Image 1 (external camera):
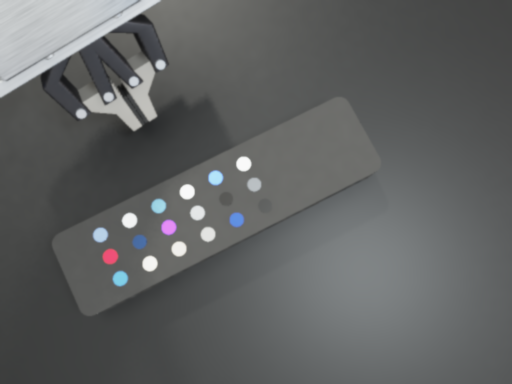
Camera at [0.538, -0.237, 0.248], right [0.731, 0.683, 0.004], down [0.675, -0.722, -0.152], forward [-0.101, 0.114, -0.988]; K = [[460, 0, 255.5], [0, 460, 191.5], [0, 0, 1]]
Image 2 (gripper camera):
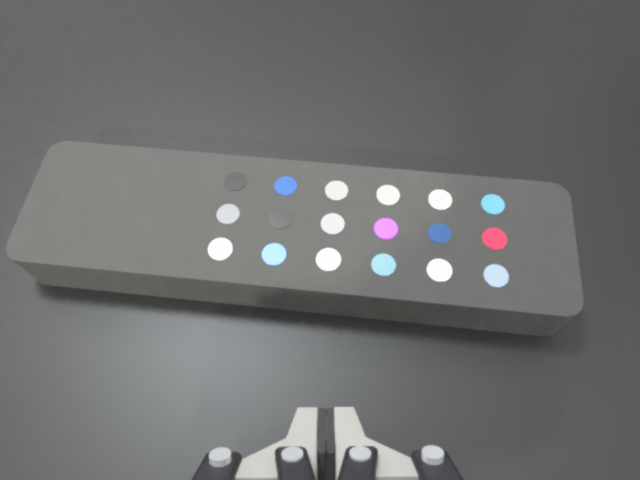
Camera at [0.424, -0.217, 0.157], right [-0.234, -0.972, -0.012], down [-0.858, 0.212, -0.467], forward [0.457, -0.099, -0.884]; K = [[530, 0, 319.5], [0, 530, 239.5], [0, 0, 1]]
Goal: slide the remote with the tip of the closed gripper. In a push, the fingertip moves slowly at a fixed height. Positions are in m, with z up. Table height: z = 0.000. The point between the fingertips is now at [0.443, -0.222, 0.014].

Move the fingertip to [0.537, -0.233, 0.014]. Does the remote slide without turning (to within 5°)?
No

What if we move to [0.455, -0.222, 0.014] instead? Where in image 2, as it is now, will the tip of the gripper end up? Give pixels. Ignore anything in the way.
[314, 387]
